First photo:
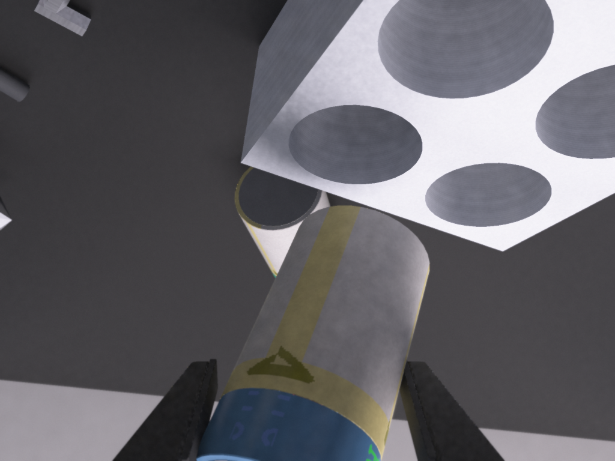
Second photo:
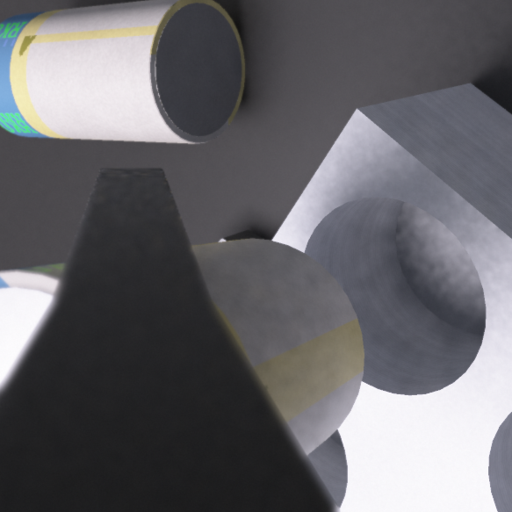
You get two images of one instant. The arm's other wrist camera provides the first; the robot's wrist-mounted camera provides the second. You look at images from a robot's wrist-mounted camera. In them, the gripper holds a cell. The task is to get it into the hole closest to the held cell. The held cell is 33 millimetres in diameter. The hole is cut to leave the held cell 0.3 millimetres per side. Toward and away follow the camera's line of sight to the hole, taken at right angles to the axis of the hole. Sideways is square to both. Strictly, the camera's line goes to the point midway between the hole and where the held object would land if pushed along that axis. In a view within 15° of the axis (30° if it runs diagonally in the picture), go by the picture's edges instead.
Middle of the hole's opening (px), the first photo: (354, 148)
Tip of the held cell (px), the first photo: (361, 254)
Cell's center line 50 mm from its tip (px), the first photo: (293, 445)
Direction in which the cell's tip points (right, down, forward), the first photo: [0.31, -0.70, 0.64]
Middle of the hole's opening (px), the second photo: (386, 296)
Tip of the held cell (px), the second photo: (256, 347)
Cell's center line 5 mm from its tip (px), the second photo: (243, 352)
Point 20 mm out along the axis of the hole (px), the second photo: (319, 331)
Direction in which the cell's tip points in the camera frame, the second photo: [0.48, 0.01, 0.88]
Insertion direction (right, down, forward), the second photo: [0.70, -0.17, 0.70]
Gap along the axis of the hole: 0.026 m
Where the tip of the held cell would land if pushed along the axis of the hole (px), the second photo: (349, 301)
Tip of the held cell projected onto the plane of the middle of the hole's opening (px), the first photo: (365, 164)
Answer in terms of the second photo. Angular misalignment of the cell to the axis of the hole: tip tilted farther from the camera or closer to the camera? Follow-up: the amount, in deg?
Farther, 19°
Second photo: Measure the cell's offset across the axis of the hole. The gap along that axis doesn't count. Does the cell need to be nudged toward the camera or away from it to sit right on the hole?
Toward it
